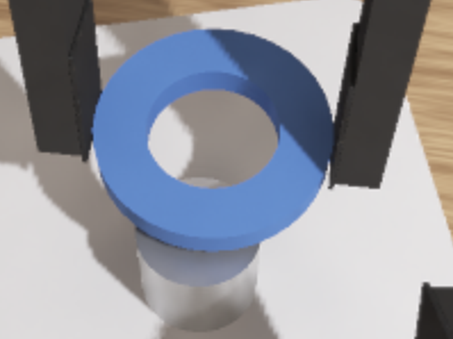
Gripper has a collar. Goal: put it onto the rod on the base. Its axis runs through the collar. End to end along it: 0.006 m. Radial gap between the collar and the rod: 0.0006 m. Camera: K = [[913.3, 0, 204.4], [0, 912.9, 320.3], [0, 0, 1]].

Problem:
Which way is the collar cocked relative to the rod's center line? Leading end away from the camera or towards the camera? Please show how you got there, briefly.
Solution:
If it were straight, the collar would be seen about 36° from end-on
It's seen about 31° from end-on
Its tail end leans 36 - 31 = 5° towards the camera, so its leading end points away from the camera
Answer: away
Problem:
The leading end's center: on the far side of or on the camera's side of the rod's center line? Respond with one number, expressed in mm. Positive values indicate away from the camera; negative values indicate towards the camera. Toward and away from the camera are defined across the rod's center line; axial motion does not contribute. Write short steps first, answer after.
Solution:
Leading end at (213, 145), rod at (198, 230)
Gap along the axis ≈ 4.3 mm
Pushed straight on, it lands at (213, 157)
Its miss has a component of 73.0 px away from the camera
Scale that way ≈ 4.1 px/mm
Offset = 73.0 / 4.1 = 17.8 mm
Answer: 17.8
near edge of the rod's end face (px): (198, 286)
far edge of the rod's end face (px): (198, 177)
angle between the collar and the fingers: 13°
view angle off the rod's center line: 31°
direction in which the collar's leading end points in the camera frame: [0.01, 0.34, 0.94]
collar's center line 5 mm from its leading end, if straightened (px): (213, 130)
